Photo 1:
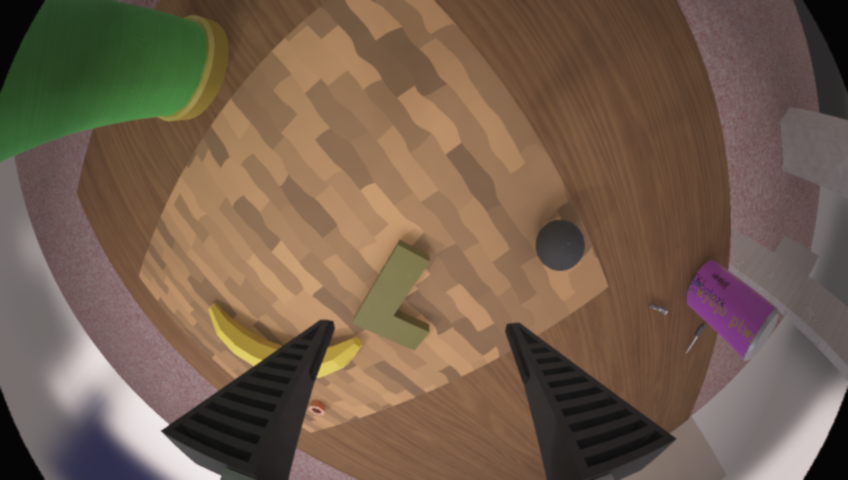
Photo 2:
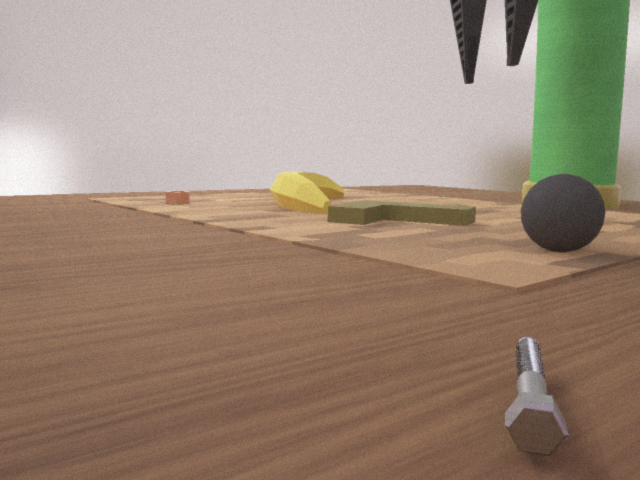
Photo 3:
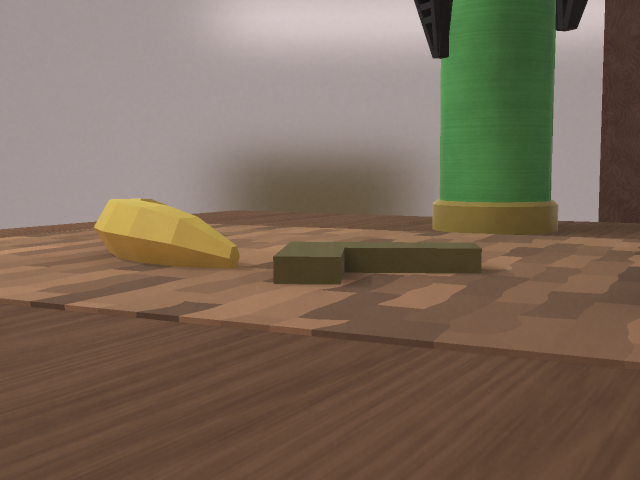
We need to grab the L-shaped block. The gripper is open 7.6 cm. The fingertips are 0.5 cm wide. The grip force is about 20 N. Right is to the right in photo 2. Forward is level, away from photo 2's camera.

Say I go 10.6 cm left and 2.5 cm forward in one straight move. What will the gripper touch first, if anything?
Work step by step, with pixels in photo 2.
Path of the gripper's tip: (488, 75) to (319, 77)
Height above the table: 9.5 cm to 9.5 cm
Nothing is in the way.
Answer: Nothing
